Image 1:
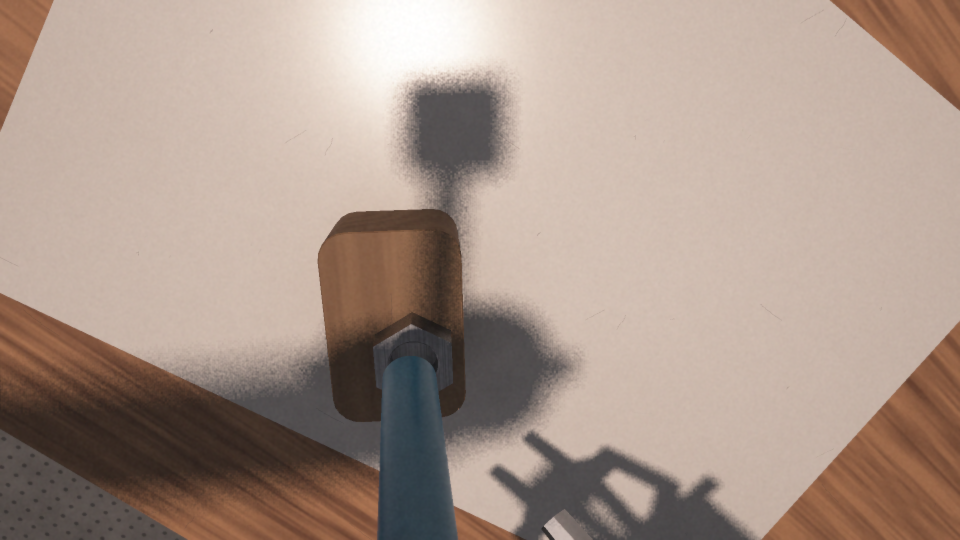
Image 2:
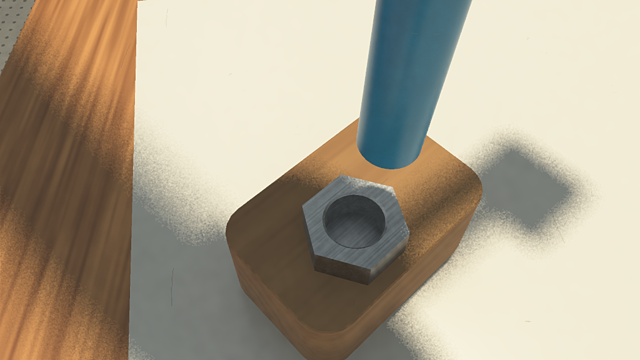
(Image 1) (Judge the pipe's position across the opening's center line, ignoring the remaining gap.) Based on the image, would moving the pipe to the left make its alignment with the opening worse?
Yes
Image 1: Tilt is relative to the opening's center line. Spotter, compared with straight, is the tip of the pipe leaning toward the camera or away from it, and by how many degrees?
Toward the camera, 2°
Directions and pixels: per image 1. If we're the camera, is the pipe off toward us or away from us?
toward us
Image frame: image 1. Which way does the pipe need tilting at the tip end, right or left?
Right
